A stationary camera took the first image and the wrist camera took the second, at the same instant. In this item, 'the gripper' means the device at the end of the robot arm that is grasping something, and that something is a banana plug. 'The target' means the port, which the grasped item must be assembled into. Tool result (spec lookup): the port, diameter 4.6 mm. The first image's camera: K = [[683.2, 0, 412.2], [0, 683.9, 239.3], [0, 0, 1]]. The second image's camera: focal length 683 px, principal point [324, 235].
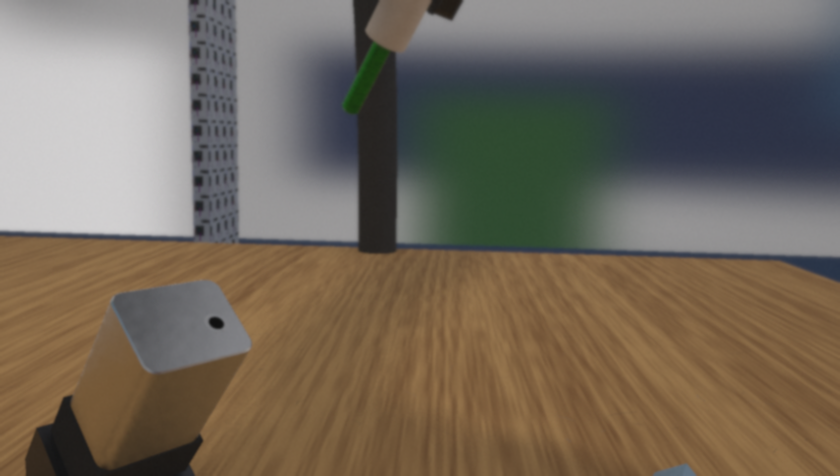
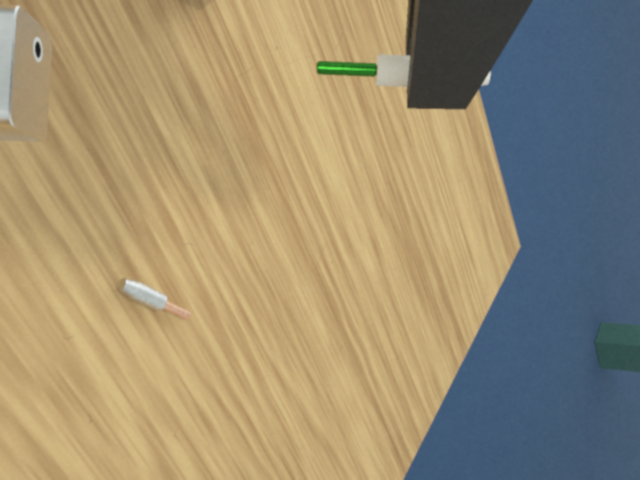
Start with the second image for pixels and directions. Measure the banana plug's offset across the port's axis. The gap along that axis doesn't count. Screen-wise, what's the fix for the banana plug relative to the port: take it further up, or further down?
Take it further up on the screen.

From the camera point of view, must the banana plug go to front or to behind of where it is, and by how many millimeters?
To front, 4.4 mm

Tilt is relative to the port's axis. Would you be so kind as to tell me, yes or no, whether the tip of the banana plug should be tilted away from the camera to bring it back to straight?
No

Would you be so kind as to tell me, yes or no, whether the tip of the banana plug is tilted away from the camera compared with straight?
Yes
